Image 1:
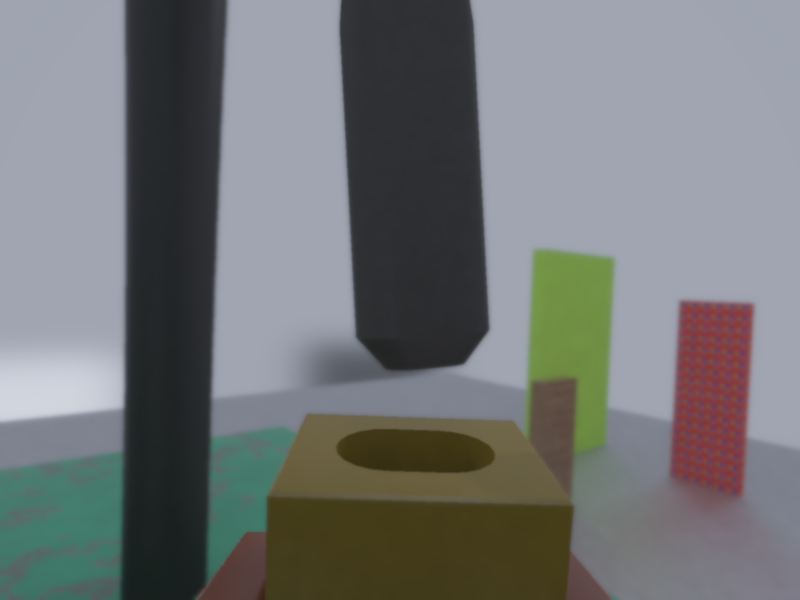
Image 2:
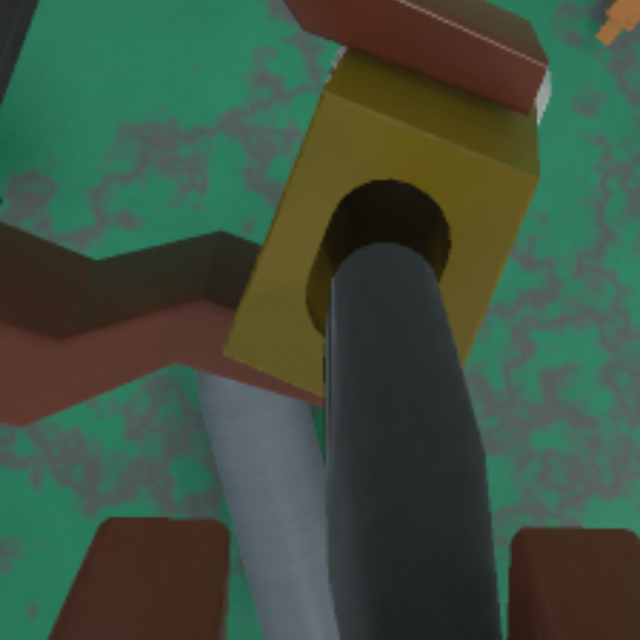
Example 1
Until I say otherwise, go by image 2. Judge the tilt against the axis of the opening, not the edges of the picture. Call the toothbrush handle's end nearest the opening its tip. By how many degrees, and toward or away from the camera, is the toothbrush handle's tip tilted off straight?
5 degrees, away from the camera.
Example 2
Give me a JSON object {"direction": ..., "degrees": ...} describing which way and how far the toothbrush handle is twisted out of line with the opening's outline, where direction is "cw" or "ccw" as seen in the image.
{"direction": "ccw", "degrees": 16}
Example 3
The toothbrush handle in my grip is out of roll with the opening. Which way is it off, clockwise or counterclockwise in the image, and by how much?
Counterclockwise, by 16°.
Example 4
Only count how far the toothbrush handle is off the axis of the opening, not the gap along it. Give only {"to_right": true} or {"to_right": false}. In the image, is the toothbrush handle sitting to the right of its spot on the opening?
{"to_right": true}
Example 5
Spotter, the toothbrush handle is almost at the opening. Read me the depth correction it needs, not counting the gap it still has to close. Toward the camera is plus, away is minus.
+1 mm
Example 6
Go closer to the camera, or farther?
Closer.
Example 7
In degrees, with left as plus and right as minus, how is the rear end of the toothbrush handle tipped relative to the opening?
-7°
